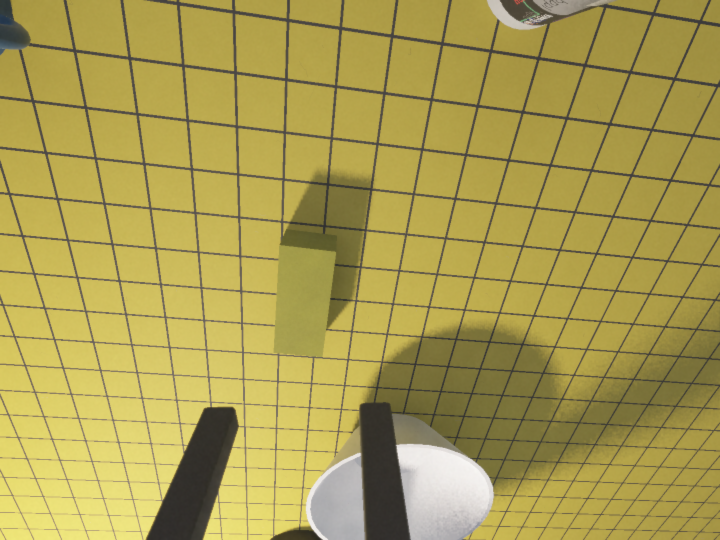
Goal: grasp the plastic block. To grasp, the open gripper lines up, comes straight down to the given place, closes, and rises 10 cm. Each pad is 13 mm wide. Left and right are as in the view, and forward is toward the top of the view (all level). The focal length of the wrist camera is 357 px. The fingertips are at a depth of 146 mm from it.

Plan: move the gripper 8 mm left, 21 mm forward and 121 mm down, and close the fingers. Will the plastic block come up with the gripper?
Yes

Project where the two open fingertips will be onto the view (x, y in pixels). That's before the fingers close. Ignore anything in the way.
(268, 251) and (340, 250)

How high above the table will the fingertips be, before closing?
20 mm
